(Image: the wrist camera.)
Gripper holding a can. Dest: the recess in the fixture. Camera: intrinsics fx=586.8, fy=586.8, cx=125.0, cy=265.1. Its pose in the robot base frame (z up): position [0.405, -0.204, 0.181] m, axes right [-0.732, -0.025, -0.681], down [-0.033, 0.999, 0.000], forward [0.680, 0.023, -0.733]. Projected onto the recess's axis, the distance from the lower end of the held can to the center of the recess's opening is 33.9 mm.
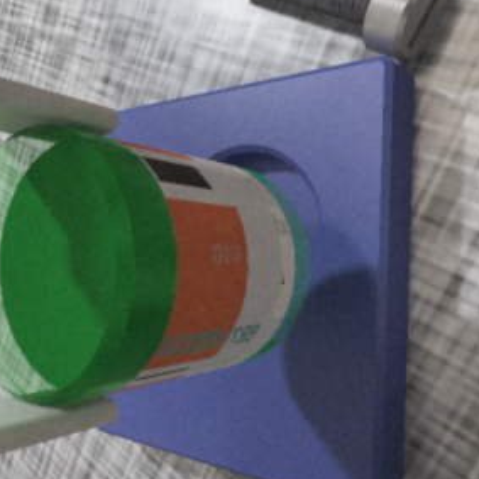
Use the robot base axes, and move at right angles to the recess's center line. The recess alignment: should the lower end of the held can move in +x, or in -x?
+x
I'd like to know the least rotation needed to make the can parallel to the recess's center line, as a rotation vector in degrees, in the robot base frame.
[0, 0, 0]
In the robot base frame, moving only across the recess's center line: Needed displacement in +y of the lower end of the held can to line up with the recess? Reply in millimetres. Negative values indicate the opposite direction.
-9.9
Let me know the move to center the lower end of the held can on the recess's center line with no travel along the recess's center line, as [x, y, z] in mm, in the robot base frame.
[16.1, -9.9, 0.0]
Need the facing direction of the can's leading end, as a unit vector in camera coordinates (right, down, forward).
[0.68, 0.00, 0.73]
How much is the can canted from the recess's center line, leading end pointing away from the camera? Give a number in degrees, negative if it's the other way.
0
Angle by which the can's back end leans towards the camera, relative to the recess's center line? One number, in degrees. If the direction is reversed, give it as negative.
0
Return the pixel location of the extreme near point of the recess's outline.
[316, 234]
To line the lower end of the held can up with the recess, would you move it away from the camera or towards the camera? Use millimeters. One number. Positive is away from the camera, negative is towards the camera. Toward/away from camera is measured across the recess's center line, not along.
16.3
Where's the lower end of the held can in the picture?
[221, 265]
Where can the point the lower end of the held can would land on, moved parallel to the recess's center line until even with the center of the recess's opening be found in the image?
[284, 265]
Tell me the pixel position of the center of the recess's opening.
[239, 232]
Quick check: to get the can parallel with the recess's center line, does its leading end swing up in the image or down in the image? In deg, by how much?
0°
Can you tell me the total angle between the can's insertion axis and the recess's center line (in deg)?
0°
